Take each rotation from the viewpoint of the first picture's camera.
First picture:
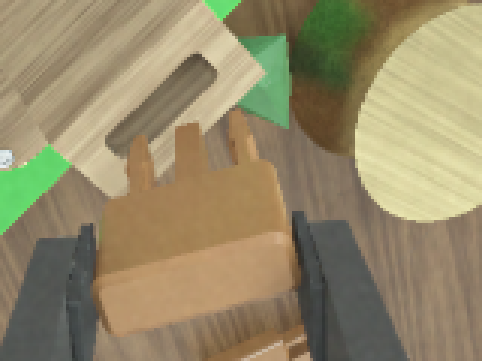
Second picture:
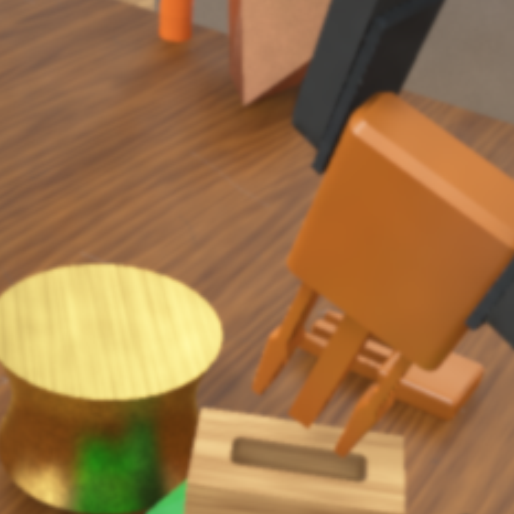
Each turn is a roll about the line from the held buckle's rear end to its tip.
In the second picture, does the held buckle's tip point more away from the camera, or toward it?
away
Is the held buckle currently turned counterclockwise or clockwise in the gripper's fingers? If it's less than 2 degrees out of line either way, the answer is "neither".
counterclockwise
